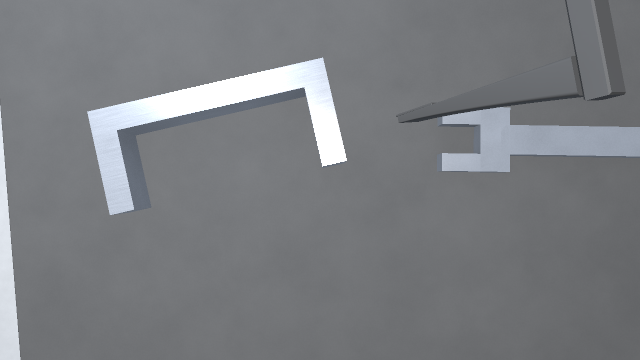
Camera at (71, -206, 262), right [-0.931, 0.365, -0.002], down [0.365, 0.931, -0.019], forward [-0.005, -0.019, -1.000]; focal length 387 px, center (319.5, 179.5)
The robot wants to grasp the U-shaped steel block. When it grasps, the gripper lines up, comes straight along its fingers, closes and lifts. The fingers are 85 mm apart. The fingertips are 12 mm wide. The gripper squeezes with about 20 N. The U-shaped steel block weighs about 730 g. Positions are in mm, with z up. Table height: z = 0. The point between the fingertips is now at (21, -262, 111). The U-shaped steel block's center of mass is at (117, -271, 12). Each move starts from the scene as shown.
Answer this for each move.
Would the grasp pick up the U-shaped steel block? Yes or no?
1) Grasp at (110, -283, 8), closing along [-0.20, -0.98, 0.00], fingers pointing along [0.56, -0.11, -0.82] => Yes
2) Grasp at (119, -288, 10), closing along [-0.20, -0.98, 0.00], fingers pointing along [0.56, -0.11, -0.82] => Yes
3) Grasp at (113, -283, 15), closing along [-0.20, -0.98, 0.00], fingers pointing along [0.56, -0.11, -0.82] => Yes
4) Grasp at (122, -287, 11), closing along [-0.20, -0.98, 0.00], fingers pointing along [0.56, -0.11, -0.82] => Yes
